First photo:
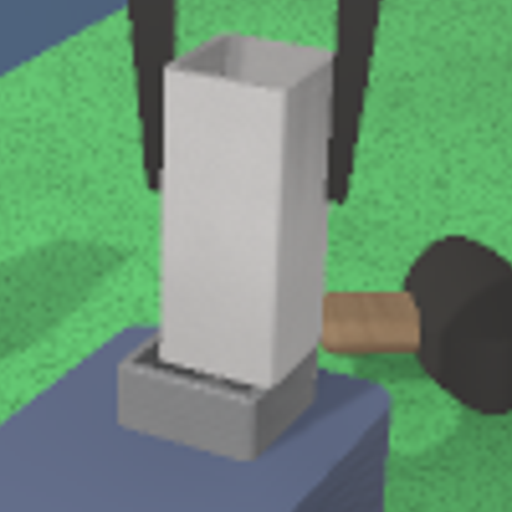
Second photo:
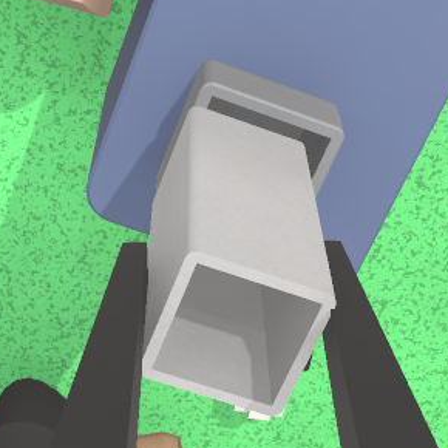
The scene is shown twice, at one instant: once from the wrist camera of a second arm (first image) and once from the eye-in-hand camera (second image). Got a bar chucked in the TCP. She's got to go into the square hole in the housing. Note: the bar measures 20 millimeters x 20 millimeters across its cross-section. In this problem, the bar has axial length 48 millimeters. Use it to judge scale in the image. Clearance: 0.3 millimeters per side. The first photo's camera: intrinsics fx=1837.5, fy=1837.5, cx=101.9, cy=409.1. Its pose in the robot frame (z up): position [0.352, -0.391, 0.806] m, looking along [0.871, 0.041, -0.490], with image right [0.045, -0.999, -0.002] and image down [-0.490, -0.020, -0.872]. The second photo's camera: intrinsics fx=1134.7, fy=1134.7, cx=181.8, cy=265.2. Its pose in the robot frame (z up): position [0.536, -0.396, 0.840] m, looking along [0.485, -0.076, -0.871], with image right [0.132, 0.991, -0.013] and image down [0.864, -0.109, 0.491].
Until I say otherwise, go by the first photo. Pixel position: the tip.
(241, 348)
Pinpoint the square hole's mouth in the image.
(219, 350)
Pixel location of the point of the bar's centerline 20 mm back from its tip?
(245, 234)
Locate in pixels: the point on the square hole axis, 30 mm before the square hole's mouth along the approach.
(225, 175)
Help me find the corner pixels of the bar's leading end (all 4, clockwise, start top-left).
(156, 359), (214, 311), (323, 338), (270, 389)
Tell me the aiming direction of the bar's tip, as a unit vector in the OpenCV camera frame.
[0.00, 0.87, 0.49]
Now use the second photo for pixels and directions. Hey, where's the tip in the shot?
(227, 177)
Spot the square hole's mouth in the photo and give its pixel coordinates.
(248, 172)
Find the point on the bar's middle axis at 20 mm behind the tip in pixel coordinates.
(230, 234)
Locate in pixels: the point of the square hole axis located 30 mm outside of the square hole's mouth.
(256, 261)
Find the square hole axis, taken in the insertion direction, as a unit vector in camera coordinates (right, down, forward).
[0.01, -0.49, 0.87]
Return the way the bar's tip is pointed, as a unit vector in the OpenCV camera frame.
[0.01, -0.49, 0.87]
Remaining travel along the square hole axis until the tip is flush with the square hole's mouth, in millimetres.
0 mm
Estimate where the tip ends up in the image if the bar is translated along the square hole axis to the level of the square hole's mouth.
(227, 177)
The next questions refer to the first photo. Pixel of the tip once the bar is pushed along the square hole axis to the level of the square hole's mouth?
(240, 349)
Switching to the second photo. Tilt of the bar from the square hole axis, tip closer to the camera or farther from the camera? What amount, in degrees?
0 deg
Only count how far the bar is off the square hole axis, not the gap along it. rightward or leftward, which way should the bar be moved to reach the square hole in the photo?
rightward
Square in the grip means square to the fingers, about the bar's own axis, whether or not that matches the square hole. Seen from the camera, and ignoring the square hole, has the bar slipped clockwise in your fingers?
Yes
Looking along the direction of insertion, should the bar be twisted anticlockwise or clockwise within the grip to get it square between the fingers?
anticlockwise
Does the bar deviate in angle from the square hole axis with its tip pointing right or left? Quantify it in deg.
0 deg
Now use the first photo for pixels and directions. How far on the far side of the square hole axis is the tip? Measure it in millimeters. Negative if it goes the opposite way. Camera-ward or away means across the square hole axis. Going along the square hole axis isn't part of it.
1
